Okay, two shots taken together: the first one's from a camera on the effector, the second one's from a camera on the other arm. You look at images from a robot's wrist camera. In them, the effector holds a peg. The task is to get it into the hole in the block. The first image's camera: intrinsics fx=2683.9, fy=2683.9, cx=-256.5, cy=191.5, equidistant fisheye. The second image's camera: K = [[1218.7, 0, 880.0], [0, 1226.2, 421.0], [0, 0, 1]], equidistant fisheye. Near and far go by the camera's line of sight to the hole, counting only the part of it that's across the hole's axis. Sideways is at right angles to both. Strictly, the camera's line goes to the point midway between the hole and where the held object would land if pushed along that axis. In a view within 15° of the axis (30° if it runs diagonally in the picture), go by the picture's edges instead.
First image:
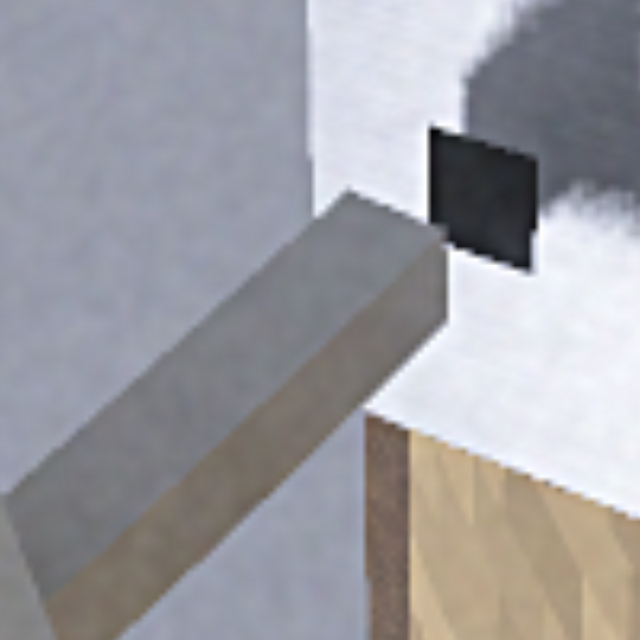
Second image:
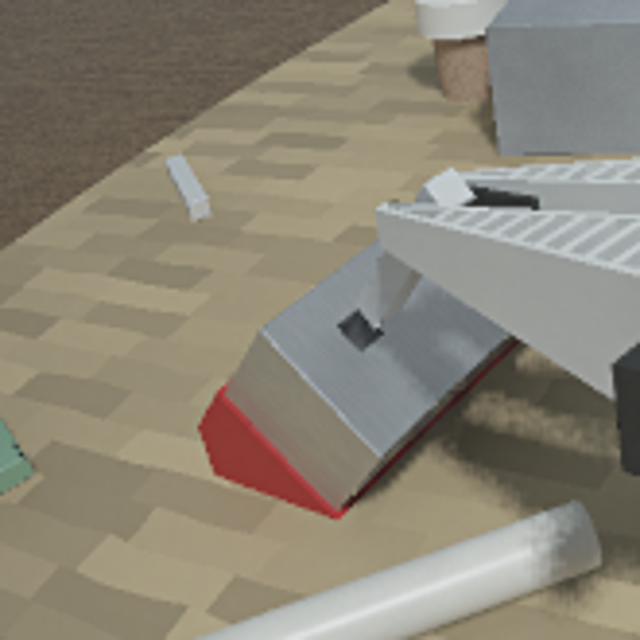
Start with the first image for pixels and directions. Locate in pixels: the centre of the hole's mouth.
(482, 200)

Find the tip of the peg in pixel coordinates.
(402, 251)

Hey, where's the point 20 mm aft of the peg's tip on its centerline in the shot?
(194, 445)

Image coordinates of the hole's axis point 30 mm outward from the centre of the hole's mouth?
(170, 403)

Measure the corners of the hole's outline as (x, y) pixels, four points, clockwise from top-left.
(430, 125), (537, 158), (534, 275), (429, 240)

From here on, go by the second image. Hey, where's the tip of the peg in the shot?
(376, 309)

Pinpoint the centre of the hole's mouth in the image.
(360, 330)

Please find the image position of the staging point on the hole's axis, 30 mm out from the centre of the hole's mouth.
(414, 253)

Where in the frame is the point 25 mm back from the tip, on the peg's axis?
(409, 255)

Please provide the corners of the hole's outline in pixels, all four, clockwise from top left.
(336, 326), (359, 307), (384, 333), (361, 353)

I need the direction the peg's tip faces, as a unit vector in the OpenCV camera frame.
[-0.59, 0.33, 0.74]

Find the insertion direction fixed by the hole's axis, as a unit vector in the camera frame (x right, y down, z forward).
[-0.66, 0.44, 0.61]

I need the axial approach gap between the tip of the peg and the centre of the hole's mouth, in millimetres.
8.8

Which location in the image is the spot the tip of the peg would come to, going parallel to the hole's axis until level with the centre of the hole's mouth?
(361, 330)

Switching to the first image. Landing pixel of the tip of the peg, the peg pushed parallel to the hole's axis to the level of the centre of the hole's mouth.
(485, 197)

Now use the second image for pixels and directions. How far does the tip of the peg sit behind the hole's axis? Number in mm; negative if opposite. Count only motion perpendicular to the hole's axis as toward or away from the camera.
0.2

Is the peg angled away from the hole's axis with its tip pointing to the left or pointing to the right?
Right

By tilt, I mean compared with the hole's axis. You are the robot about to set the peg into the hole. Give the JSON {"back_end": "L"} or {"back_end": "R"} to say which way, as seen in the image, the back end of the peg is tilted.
{"back_end": "L"}

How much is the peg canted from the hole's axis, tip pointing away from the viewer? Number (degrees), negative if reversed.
10

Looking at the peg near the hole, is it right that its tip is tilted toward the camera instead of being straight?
No
